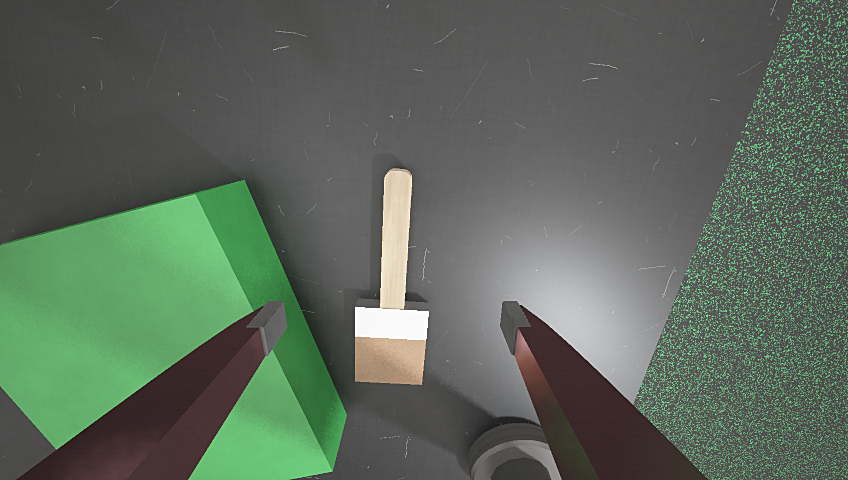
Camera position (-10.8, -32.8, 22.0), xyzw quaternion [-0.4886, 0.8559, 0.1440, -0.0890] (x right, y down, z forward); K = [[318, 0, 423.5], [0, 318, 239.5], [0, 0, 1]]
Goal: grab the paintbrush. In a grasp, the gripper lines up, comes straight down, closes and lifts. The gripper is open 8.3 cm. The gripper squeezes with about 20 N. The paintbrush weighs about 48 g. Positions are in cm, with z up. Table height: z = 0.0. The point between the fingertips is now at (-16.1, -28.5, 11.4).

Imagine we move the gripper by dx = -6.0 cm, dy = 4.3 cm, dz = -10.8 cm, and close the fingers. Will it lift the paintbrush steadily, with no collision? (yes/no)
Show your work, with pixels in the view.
Open fingertips: (345, 318) and (451, 318)
Their height above the table: 0.6 cm
Way in: clear.
The fingers overlap it by 0.7 cm from their tips.
Width at the pads: 5.5 cm
Once gripped, the pads press on it head-on.
Weight: about 48 g
Center of mass: (392, 309), 0.9 cm horizontally from the middle of where it's gripped
The pads can hold that.
Answer: yes

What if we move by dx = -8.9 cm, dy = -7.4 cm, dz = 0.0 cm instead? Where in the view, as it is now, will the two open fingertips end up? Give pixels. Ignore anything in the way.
(553, 390) and (744, 389)

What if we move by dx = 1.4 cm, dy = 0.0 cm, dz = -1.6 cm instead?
(280, 268) and (477, 268)

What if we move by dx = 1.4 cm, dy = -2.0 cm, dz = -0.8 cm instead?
(313, 251) and (526, 251)

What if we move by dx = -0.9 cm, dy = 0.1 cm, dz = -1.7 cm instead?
(311, 309) and (498, 309)
